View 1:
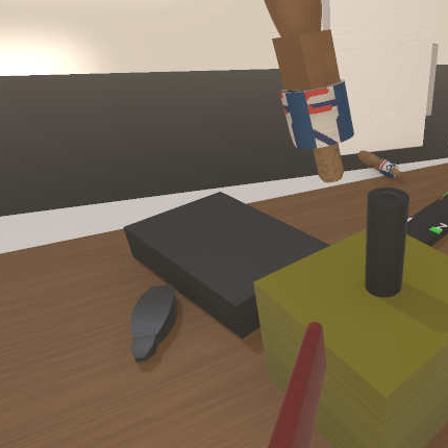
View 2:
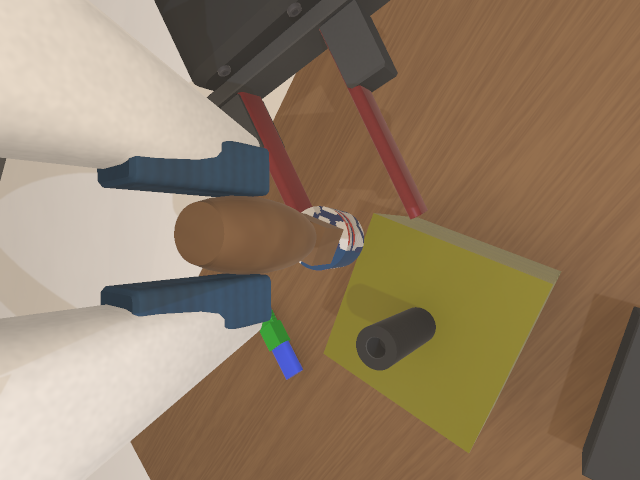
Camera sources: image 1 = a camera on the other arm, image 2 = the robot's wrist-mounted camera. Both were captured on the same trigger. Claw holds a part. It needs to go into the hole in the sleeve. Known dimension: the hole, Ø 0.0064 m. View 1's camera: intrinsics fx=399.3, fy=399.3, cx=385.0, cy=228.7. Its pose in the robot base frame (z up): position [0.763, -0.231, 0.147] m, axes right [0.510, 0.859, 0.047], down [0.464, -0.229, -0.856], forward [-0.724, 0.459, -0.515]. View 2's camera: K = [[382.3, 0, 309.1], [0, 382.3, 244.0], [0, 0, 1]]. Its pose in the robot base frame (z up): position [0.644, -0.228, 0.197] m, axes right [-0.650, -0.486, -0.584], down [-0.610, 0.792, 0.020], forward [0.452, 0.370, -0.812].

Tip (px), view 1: (332, 178)
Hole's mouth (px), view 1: (388, 196)
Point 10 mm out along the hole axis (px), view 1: (389, 167)
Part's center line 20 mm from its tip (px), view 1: (313, 90)
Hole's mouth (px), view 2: (375, 347)
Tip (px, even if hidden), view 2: (349, 239)
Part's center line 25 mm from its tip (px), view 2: (310, 237)
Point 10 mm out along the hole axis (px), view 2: (360, 356)
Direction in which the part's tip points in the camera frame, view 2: [0.42, 0.00, 0.91]
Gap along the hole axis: 19.1 mm
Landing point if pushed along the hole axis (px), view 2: (380, 238)
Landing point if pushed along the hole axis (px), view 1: (334, 246)
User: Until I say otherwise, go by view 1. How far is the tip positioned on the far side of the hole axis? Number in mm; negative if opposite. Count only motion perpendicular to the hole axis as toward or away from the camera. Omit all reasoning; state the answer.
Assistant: -30.0
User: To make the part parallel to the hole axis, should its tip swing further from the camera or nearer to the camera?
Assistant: Further
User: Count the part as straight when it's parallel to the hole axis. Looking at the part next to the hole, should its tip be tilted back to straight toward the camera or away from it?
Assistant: Its tip should be tilted back away from the camera.
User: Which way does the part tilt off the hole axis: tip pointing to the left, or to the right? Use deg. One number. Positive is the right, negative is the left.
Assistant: +10.7
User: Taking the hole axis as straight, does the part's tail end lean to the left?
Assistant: Yes
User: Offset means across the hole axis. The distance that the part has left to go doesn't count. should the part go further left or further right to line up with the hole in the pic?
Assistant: further right
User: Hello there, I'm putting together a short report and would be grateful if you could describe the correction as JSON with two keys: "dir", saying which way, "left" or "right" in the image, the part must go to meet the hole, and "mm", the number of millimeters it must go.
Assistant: {"dir": "right", "mm": 15.3}
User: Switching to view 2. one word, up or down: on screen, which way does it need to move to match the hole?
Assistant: down
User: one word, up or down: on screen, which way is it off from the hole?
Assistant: up
